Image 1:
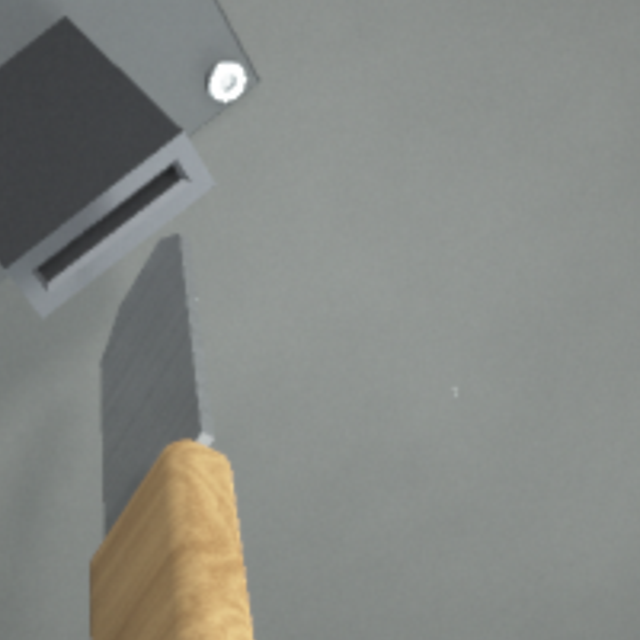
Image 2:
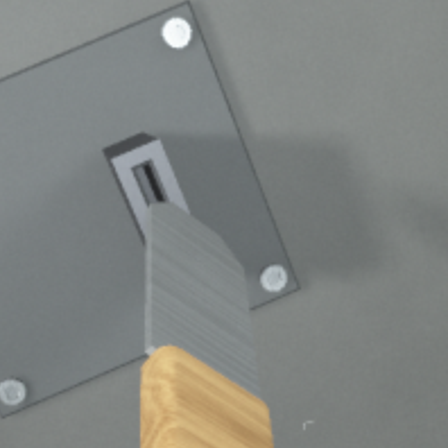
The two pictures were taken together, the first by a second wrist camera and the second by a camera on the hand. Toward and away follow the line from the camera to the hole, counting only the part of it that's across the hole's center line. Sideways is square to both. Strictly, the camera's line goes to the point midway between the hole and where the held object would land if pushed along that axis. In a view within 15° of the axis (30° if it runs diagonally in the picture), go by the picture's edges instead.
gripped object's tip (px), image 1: (141,274)
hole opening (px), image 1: (112,226)
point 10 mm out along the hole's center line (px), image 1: (141,260)
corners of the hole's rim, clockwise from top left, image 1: (39,271), (174,166), (184,181), (49,285)
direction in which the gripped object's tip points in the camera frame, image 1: [-0.08, -0.63, 0.77]
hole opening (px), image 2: (166,223)
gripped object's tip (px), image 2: (194,220)
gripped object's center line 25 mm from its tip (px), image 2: (199,286)
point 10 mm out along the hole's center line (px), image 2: (171,229)
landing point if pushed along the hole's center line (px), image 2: (191,217)
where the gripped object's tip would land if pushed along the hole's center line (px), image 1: (125,254)
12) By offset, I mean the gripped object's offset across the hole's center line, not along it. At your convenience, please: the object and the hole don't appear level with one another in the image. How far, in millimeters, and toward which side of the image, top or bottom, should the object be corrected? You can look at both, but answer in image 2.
Toward the bottom, 1.2 mm
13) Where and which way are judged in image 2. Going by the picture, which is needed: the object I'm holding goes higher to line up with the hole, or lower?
lower
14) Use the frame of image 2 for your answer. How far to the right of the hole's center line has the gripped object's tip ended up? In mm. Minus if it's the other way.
4.9
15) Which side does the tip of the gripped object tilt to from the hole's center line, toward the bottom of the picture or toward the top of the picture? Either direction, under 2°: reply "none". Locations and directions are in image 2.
up
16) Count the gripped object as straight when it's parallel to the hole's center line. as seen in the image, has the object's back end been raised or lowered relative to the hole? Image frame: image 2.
it's been lowered.
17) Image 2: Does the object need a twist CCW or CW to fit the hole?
It needs a 31° twist CW.
